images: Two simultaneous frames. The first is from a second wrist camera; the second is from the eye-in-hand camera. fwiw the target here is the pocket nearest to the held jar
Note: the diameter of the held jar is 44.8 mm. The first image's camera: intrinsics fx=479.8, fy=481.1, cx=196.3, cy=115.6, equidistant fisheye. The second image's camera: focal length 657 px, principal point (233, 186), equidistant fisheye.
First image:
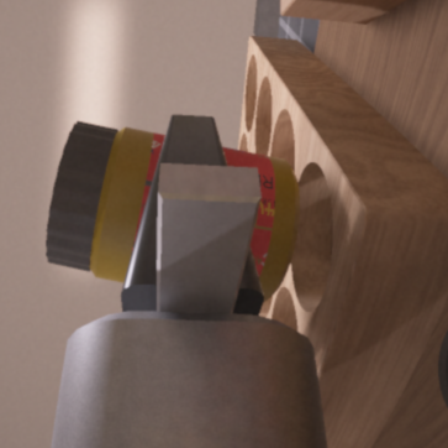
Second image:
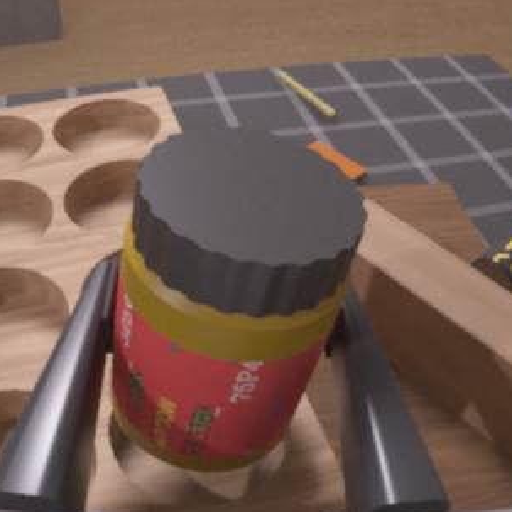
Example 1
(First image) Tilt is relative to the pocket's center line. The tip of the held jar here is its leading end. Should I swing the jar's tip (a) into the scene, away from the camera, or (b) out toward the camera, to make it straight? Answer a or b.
b
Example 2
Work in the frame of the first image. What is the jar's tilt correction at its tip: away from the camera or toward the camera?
The tip needs 6° toward the camera.
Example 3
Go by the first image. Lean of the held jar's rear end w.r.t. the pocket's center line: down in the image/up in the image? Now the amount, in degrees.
up, 7°
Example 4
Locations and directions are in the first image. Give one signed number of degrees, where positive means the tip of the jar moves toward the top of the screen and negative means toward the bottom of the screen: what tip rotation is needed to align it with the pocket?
7
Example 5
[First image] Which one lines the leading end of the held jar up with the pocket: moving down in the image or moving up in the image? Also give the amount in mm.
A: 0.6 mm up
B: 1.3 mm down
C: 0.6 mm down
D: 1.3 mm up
B
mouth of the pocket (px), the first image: (308, 236)
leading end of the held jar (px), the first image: (274, 232)
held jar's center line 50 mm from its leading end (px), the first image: (110, 202)
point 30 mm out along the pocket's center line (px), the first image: (211, 234)
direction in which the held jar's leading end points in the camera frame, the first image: [0.97, 0.20, 0.10]
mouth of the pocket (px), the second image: (198, 425)
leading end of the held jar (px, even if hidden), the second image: (200, 398)
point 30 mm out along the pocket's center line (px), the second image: (197, 353)
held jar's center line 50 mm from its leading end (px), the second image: (240, 244)
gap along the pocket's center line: 10.7 mm
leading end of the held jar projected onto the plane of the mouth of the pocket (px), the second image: (201, 421)
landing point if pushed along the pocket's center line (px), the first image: (308, 232)
